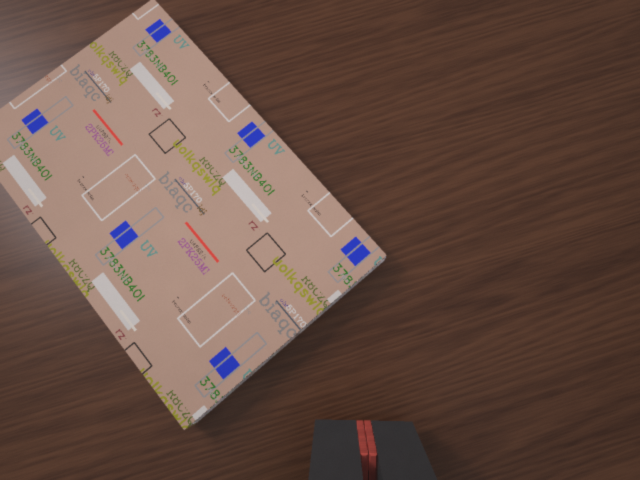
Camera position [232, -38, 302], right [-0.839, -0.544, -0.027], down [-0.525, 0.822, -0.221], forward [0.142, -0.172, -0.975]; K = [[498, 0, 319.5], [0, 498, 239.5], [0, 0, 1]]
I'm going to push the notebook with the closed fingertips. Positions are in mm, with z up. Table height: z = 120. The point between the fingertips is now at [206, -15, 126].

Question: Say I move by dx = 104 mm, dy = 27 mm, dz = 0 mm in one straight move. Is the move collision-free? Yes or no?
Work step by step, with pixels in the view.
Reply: Path of the gripper's tip: [363, 456] to [68, 351]
Height above the table: 6 mm to 6 mm
After 30 mm, a finger hits the notebook at [230, 390].
Answer: No

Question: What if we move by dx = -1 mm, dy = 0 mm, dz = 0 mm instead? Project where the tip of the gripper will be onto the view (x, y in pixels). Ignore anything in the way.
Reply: [365, 458]

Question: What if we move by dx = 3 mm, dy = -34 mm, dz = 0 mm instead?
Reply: [408, 361]

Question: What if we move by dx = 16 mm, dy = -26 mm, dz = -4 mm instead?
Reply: [363, 360]

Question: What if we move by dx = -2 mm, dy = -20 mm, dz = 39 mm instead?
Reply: [418, 420]
